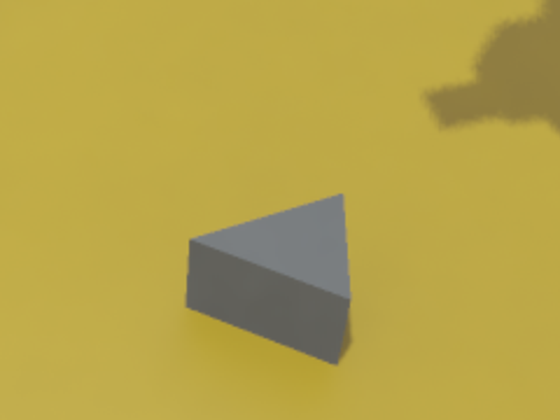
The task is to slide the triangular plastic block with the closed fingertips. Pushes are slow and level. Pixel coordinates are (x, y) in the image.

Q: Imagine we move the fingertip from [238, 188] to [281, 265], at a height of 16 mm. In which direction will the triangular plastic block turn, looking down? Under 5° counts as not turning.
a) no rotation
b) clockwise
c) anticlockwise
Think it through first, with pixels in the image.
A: In the image, it goes mostly down.
The center of mass is at [289, 277].
The push's line passes through the center of mass.
Pushing down, through the center of mass, slides it with almost no turn.
Answer: a
